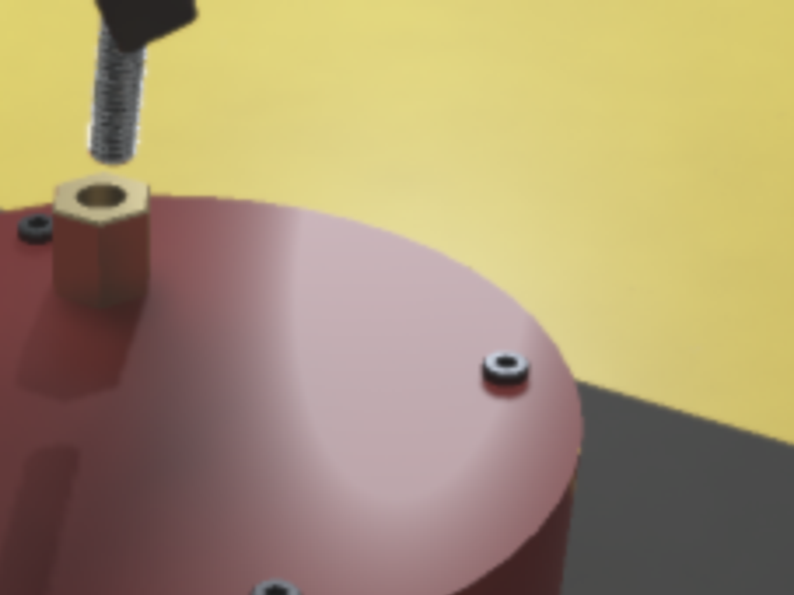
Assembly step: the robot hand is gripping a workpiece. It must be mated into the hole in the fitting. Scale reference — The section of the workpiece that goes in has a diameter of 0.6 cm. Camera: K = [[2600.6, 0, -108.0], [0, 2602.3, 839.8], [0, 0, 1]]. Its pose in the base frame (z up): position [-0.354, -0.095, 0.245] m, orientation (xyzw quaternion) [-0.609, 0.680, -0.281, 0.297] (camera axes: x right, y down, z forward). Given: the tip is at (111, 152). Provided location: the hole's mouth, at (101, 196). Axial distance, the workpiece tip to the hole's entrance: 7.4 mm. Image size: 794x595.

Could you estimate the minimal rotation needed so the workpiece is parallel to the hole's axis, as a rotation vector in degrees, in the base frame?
[-4, 10, 0]
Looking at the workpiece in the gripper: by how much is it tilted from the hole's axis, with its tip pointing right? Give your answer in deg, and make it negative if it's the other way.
-5
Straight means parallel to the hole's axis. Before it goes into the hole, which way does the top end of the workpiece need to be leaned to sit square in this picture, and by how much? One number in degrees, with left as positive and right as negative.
5°
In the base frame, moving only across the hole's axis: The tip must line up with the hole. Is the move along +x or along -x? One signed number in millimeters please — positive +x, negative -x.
3.1
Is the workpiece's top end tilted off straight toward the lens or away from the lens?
Toward the lens, 9 degrees.
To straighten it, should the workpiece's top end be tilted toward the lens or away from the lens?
Away from the lens, 9 degrees.
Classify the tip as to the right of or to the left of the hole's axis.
Right
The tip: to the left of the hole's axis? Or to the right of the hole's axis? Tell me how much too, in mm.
Right, 1.3 mm
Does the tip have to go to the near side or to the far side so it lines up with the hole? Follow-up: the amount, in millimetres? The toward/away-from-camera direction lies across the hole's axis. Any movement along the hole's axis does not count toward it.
Far side, 3.0 mm
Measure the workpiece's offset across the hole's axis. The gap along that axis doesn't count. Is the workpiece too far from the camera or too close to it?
Too close to the camera, by 3.0 mm.
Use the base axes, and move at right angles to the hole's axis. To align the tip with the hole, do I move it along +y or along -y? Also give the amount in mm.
+y, 0.9 mm
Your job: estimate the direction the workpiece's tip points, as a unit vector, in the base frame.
[0.17, 0.06, -0.98]
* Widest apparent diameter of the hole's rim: 52 px
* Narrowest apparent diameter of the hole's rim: 25 px
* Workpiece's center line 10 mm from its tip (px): (118, 81)
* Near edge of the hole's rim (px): (101, 208)
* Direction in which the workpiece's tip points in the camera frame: [-0.02, 0.63, 0.78]
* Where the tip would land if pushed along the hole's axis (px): (112, 207)
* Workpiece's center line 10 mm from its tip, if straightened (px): (111, 74)
